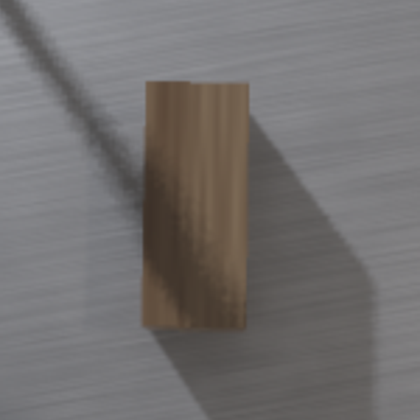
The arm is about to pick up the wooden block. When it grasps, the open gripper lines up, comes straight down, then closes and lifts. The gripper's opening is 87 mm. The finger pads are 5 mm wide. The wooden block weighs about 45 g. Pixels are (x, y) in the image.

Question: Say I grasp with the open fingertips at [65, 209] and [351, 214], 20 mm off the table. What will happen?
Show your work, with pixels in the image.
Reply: Way in: clear.
The fingers overlap it by 14 mm from their tips.
Width at the pads: 29 mm
Once gripped, the pads press on it head-on.
Weight: about 45 g
Center of mass: [197, 211], 1 mm horizontally from the middle of where it's gripped
The pads can hold that.
Answer: It's held firmly, and lifts cleanly.
